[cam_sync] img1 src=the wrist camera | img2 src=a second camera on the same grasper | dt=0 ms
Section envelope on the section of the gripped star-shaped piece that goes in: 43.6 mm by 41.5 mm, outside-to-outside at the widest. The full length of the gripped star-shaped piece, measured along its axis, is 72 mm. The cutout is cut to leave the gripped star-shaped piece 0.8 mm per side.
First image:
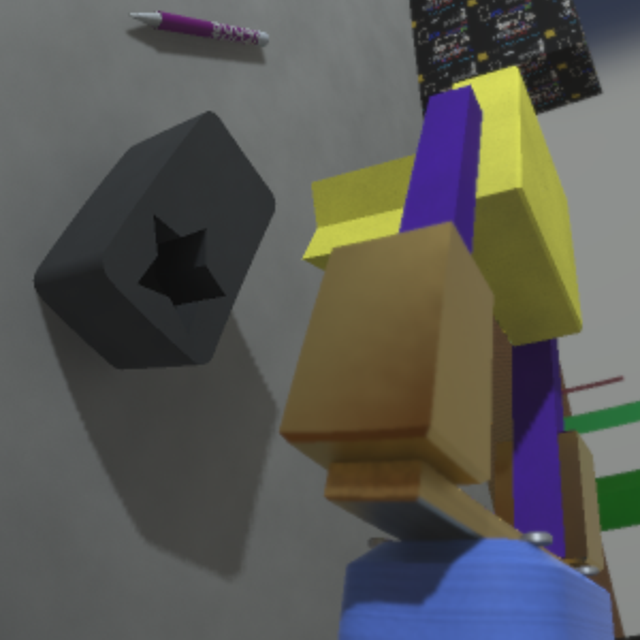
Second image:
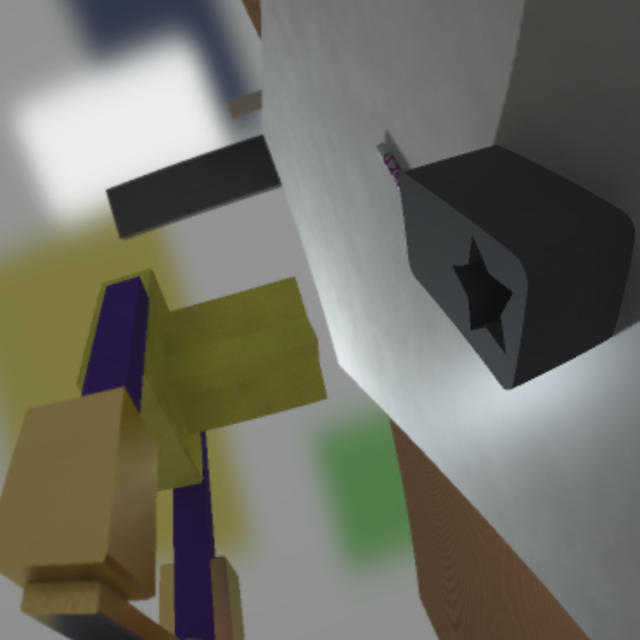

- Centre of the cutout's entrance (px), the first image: (183, 271)
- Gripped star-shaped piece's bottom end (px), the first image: (338, 245)
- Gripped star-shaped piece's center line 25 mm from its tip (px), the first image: (405, 230)
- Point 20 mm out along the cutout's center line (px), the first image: (217, 263)
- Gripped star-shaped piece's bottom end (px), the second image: (309, 337)
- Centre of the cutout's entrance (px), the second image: (482, 295)
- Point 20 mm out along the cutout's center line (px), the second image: (438, 312)
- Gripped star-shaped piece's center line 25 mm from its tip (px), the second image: (242, 355)
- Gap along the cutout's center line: 70 mm
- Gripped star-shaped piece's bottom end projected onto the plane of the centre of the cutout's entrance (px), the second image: (479, 277)
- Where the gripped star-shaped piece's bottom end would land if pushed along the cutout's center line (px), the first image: (196, 279)

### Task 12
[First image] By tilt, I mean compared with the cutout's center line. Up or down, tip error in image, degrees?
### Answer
Up 2°

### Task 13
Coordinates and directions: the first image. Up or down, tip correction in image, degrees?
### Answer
Down 2°

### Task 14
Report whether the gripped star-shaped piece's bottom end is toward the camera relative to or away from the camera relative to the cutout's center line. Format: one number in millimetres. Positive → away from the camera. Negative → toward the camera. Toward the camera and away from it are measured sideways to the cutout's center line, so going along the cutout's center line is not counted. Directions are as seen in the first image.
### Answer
+6

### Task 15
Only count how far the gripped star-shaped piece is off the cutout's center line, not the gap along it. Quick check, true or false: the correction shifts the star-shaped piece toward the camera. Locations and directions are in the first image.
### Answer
True

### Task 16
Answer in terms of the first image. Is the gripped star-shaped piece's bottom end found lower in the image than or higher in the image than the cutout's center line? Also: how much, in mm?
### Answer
4 mm lower

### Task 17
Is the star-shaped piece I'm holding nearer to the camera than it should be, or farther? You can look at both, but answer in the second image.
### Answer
It's nearer than it should be.
